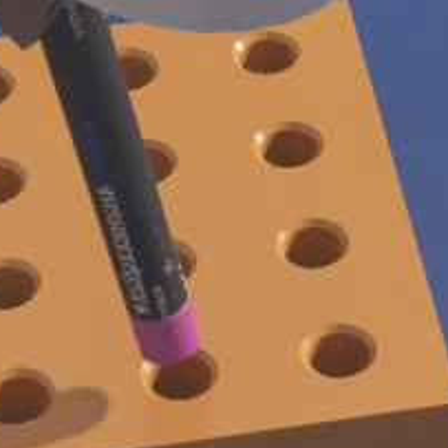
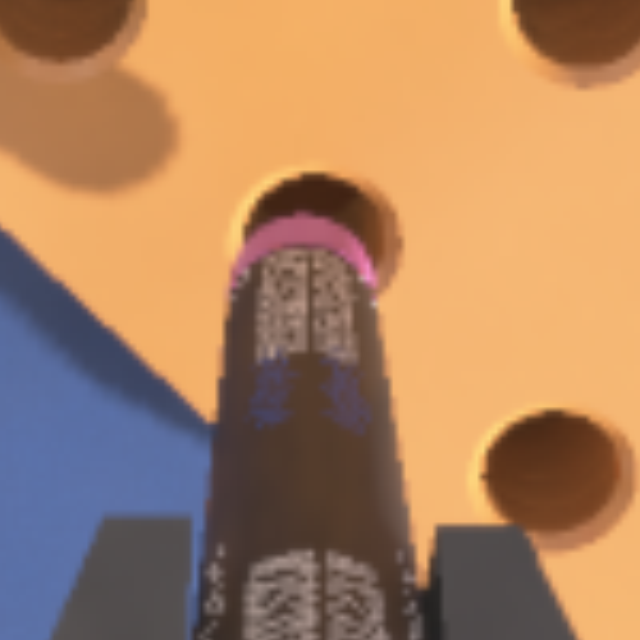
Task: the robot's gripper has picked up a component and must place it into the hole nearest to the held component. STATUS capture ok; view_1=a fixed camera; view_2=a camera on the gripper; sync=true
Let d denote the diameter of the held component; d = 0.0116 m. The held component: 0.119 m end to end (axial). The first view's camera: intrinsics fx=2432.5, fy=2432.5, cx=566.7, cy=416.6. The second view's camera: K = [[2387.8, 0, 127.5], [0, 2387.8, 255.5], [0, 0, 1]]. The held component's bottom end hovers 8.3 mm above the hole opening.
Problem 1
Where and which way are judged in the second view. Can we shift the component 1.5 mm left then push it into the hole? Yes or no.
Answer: No. That move goes the wrong way. Swing the component's tail end 9° farther from the camera, pivoting on its leading end. Move the component 1.5 mm right. Then slide it straight in.
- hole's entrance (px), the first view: (179, 372)
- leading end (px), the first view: (171, 346)
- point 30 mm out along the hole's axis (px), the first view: (166, 257)
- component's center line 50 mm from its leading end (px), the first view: (106, 135)
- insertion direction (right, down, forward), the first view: [-0.04, 0.68, 0.74]
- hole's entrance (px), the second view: (314, 246)
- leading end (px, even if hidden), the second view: (301, 283)
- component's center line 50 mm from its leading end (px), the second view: (306, 473)
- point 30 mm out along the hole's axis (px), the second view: (335, 394)
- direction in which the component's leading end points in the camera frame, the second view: [0.07, -0.22, 0.97]
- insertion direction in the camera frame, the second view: [0.02, -0.36, 0.93]
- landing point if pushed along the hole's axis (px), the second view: (297, 246)
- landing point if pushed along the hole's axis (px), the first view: (174, 377)
